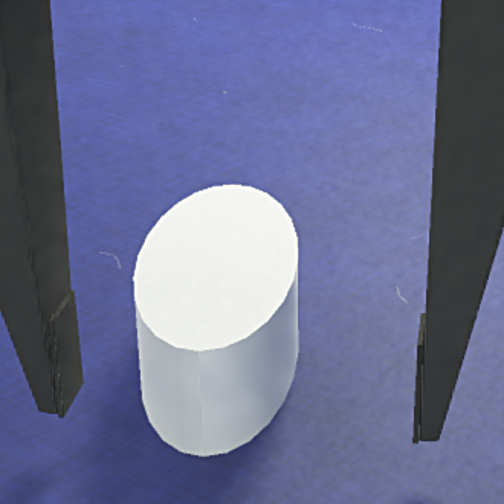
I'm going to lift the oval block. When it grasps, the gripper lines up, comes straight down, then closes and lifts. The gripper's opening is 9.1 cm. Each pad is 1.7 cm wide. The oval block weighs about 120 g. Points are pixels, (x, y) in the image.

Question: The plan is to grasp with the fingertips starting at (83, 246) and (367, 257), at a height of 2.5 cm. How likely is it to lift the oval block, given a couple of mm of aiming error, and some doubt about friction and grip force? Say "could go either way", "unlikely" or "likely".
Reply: likely
